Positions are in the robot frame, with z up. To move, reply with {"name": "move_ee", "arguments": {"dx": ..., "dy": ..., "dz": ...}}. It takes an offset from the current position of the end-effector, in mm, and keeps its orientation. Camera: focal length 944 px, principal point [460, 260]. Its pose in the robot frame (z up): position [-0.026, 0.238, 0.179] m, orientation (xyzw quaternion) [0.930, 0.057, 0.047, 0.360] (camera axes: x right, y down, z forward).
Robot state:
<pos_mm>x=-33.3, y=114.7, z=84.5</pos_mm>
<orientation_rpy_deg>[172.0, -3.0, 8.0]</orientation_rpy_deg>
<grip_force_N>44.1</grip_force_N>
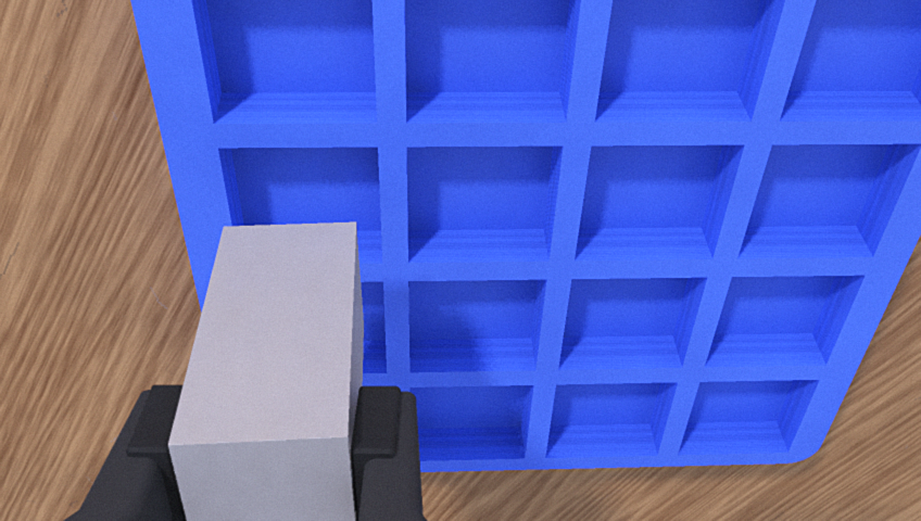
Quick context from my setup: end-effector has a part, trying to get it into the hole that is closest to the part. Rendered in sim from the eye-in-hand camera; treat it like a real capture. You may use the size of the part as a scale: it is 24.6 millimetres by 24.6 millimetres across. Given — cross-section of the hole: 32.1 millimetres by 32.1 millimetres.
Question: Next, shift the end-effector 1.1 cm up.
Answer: {"name": "move_ee", "arguments": {"dx": 0.0, "dy": 0.0, "dz": 11.0}}

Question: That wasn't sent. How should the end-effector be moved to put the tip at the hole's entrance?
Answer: {"name": "move_ee", "arguments": {"dx": 0.0, "dy": -2.1, "dz": -23.5}}
